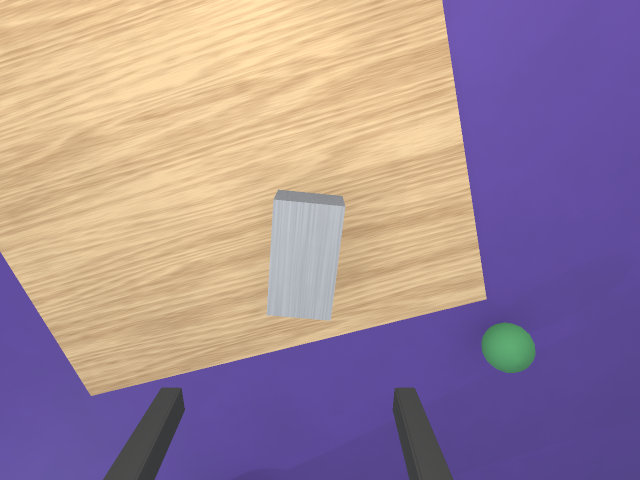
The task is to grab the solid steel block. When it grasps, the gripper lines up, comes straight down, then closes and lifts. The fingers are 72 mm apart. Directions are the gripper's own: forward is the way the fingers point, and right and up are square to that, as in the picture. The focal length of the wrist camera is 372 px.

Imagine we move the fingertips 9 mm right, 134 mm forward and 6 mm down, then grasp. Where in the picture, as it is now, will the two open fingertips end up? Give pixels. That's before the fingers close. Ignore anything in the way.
(264, 260) and (369, 260)

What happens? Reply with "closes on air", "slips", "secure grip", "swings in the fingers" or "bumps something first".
secure grip
